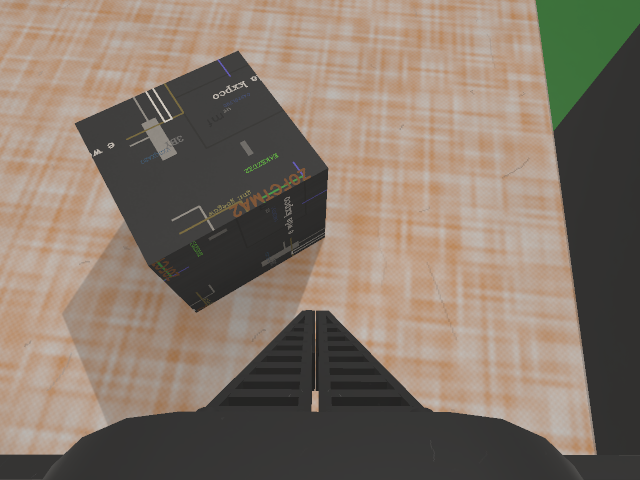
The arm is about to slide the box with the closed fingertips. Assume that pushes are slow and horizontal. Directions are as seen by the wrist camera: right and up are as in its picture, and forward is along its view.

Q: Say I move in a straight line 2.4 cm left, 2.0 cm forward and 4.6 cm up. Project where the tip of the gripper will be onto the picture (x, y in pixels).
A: (247, 184)

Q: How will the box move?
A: It slides, and turns counterclockwise by about 10° (seen from above).

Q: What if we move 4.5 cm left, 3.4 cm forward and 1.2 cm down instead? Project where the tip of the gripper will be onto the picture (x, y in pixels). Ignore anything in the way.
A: (199, 342)

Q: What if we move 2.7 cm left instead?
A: (227, 327)

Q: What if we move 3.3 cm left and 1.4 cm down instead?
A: (205, 374)

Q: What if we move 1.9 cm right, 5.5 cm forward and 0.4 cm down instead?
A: (360, 312)

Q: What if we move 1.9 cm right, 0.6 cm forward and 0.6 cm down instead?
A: (374, 344)

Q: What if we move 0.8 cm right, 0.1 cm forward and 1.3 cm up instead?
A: (342, 283)

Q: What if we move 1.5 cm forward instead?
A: (315, 318)
